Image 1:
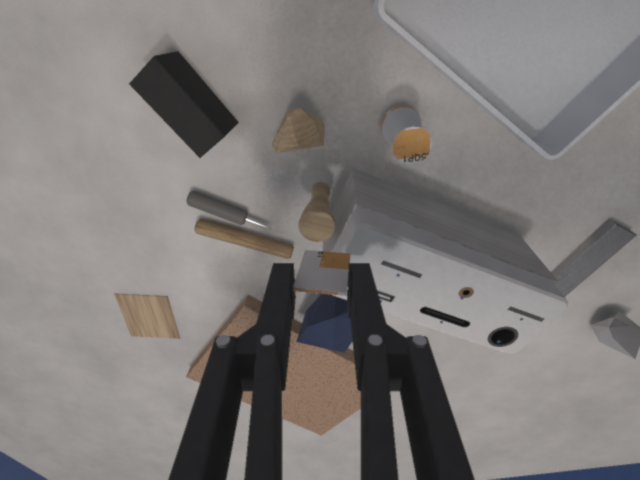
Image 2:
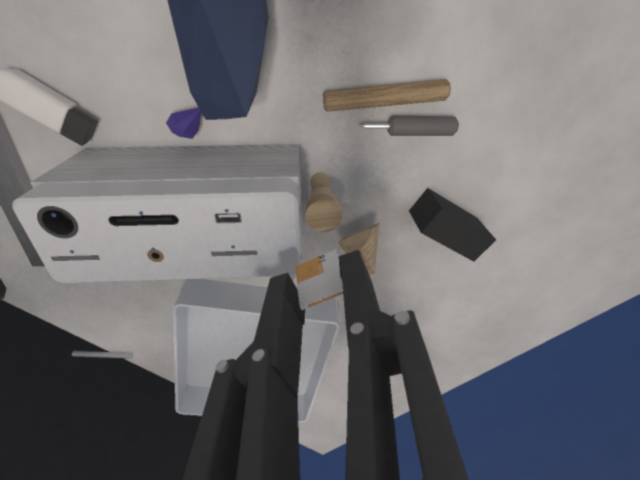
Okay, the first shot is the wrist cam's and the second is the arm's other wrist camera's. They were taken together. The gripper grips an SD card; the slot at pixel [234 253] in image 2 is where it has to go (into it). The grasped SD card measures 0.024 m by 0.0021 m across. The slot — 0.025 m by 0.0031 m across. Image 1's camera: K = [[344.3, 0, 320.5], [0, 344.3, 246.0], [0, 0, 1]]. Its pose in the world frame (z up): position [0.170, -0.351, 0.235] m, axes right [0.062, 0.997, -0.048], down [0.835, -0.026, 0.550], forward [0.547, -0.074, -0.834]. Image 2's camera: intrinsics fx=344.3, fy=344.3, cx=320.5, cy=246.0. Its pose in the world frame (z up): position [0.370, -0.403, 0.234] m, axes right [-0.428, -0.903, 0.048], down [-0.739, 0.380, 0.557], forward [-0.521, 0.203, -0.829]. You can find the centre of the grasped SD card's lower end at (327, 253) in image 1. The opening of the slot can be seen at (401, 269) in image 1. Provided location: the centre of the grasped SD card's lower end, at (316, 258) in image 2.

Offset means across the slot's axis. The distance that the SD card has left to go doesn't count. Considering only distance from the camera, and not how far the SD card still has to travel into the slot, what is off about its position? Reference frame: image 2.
It is too close to the camera
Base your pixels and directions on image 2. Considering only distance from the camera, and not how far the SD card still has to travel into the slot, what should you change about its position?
Move it farther from the camera
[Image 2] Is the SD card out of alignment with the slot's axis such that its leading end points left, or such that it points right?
left
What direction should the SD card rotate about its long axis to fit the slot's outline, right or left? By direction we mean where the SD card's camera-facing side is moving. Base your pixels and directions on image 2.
right
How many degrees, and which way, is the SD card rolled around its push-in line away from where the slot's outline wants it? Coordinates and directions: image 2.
21.6° counterclockwise.
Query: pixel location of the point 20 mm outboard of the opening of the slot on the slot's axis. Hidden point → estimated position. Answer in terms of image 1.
(407, 292)
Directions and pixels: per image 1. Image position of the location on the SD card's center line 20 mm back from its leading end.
(322, 275)
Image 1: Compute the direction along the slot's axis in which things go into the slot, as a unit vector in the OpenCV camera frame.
[0.05, -0.55, 0.83]
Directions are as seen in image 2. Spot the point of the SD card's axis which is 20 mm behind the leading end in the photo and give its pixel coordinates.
(321, 282)
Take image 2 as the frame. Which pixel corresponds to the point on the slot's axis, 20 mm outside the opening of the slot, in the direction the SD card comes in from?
(227, 276)
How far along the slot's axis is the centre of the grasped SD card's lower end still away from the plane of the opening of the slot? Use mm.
8.6 mm
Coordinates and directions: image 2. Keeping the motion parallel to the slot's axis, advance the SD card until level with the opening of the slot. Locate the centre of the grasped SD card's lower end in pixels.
(315, 249)
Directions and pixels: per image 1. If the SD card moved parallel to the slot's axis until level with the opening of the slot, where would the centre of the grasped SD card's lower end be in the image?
(328, 244)
